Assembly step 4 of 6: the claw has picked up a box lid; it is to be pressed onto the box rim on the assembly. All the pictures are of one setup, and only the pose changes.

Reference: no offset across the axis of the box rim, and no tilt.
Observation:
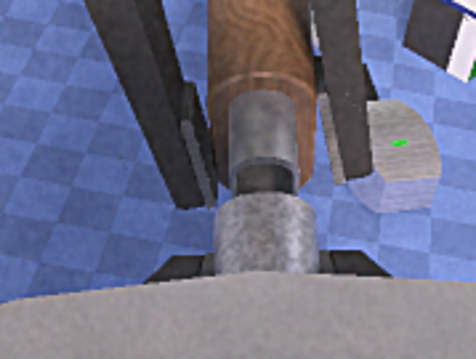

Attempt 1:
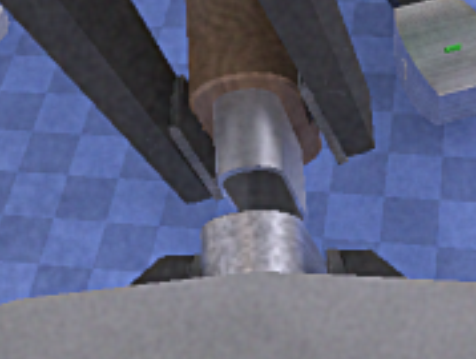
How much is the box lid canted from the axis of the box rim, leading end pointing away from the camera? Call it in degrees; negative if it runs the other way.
0
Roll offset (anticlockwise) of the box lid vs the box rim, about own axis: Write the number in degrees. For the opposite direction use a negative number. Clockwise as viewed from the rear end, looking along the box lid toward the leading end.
+2
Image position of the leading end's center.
(266, 248)
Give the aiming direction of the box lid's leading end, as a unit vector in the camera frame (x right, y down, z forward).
[-0.07, -0.93, 0.37]

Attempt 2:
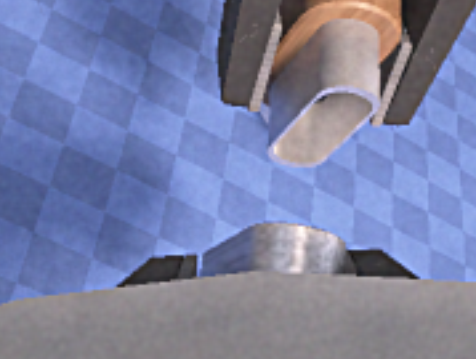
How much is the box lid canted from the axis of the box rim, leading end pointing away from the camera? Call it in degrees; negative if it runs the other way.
-8
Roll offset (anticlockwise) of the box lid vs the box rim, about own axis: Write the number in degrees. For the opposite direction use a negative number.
0
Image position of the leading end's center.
(270, 249)
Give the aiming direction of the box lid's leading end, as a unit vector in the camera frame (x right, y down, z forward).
[0.13, -0.95, 0.28]

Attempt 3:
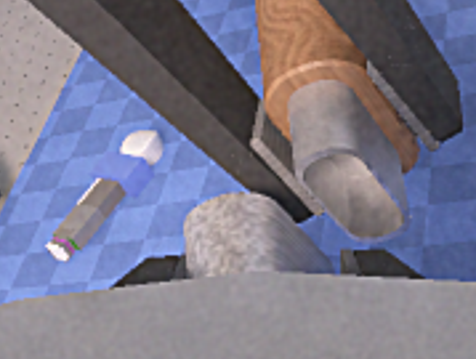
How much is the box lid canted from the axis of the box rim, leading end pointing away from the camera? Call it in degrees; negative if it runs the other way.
+2
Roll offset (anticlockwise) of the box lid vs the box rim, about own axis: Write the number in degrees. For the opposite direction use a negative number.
-1
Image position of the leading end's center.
(261, 248)
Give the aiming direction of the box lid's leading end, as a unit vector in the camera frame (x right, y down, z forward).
[-0.13, -0.81, 0.58]

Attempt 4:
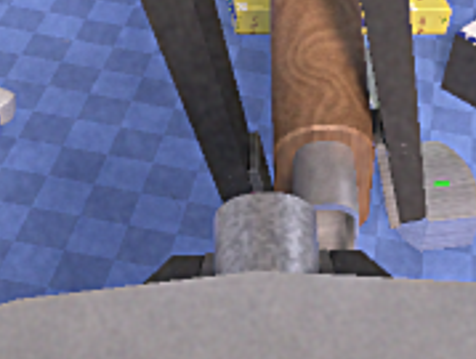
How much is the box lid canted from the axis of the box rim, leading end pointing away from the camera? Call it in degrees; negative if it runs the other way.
-2
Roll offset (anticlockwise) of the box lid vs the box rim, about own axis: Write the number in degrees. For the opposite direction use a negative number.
-1
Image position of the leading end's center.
(266, 248)
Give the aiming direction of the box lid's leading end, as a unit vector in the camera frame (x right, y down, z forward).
[-0.04, -0.85, 0.52]

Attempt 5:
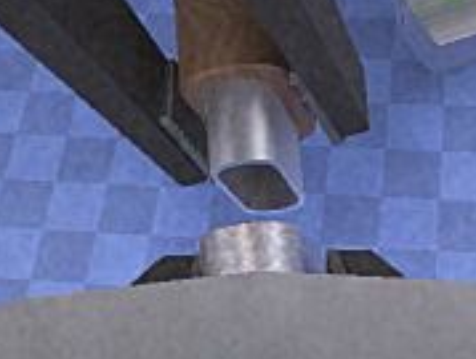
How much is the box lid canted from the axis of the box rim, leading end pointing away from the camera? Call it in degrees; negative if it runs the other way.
0
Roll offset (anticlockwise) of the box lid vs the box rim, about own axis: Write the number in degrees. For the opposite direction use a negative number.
0
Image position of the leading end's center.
(265, 249)
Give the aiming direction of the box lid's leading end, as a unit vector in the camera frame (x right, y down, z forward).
[-0.11, -0.96, 0.28]
